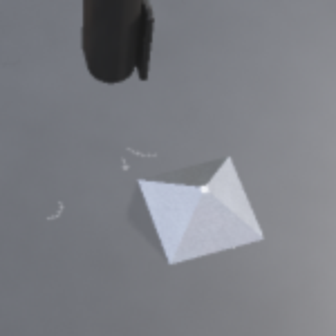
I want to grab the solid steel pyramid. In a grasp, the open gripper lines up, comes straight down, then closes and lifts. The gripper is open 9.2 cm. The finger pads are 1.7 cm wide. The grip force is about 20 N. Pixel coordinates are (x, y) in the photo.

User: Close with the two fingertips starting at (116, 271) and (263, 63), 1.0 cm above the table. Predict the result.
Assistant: It slips out of the fingers as they lift.
